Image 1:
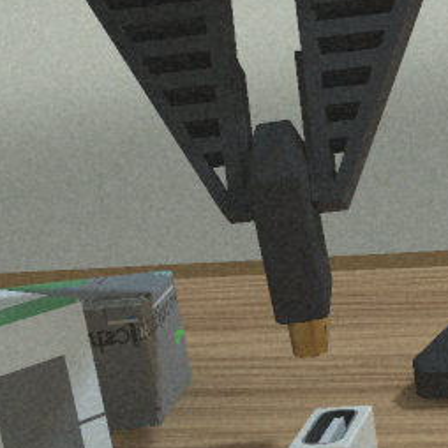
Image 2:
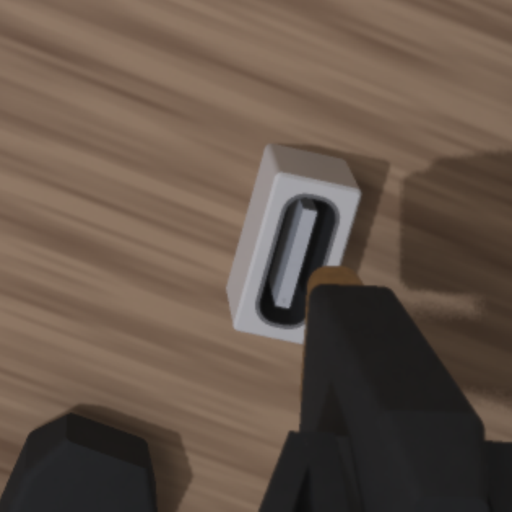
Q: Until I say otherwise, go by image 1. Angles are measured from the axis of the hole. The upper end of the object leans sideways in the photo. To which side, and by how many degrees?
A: Left, 2.2°
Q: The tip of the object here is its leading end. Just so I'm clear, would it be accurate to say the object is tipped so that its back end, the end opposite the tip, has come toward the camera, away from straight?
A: Yes
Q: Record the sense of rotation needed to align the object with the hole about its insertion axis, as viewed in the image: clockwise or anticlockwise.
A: clockwise
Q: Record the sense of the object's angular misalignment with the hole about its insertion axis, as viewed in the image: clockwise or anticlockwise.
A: anticlockwise
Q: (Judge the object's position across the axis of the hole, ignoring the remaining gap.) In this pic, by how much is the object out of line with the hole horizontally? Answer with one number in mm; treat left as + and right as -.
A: +0.8 mm
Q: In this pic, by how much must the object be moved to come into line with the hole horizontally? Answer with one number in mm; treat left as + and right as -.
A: -0.8 mm
